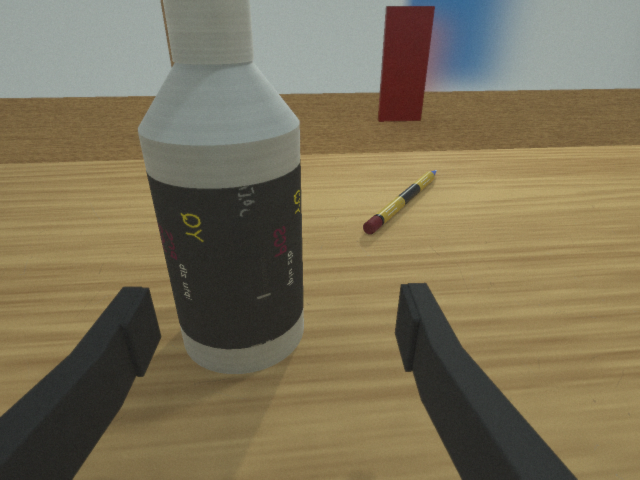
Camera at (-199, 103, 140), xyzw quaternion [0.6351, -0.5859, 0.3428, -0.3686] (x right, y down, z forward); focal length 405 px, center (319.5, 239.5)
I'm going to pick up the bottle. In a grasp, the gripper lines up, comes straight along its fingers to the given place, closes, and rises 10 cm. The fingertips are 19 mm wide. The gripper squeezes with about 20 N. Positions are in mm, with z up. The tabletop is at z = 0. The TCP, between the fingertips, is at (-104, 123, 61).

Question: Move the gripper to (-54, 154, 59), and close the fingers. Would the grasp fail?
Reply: No.

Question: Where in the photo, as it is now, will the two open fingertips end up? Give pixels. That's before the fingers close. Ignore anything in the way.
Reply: (137, 233) and (311, 232)

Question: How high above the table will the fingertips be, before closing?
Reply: 59 mm

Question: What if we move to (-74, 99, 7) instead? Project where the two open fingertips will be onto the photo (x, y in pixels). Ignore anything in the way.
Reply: (265, 367) and (434, 364)

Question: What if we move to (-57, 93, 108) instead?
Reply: (272, 117) and (484, 117)
